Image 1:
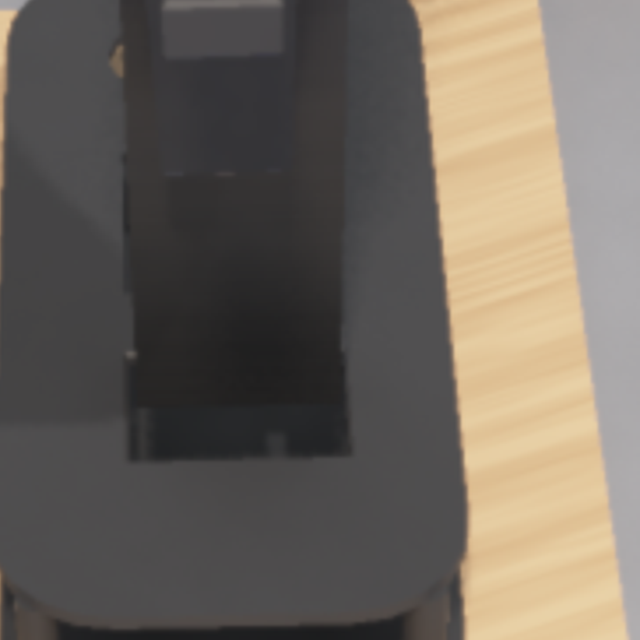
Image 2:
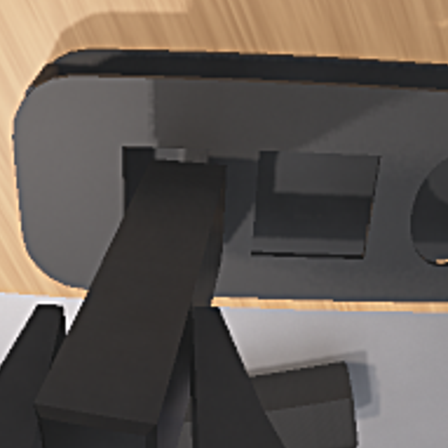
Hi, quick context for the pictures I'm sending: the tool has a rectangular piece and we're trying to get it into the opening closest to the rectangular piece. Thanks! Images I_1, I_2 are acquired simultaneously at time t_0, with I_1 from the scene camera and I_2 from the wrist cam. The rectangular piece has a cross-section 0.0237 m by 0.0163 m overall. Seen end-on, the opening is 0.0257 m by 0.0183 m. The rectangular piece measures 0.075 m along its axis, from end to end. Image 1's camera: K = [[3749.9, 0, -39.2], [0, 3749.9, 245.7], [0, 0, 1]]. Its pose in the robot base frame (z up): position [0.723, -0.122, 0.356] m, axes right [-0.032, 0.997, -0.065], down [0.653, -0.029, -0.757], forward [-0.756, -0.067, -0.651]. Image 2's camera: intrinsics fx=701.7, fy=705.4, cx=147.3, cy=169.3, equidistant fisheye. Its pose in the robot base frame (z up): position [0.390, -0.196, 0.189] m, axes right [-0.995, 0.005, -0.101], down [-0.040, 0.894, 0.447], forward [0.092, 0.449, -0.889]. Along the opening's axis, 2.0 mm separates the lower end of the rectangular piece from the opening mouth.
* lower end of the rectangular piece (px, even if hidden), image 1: (236, 359)
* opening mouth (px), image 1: (236, 403)
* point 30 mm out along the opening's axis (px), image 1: (232, 208)
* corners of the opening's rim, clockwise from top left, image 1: (127, 353), (342, 348), (349, 454), (127, 459)
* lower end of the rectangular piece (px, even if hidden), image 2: (188, 207)
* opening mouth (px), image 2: (165, 201)
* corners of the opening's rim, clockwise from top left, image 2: (123, 147), (207, 150), (204, 251), (126, 247)
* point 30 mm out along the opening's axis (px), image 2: (152, 279)
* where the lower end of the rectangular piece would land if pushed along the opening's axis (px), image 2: (189, 203)
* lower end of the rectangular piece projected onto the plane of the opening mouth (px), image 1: (237, 372)
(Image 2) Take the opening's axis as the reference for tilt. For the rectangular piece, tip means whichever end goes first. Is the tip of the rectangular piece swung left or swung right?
It's swung right.
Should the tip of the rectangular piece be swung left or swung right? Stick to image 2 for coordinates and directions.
It should be swung left.
